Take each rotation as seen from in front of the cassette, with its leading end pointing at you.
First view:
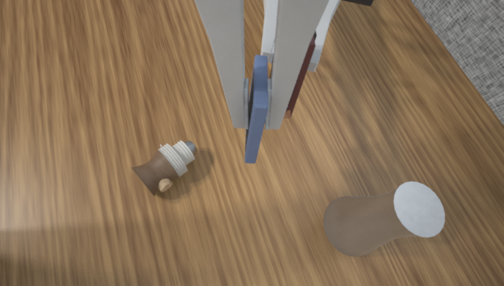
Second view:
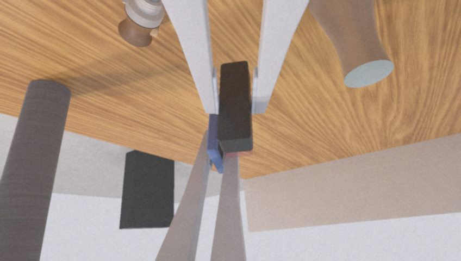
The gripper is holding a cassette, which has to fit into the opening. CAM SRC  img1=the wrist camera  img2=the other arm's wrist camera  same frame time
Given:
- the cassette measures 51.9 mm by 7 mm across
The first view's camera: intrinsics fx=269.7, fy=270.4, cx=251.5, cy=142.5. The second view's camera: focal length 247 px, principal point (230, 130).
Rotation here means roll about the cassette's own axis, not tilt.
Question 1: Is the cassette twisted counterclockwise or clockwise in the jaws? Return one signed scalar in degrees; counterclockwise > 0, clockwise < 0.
6
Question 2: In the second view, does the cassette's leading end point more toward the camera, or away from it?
Toward
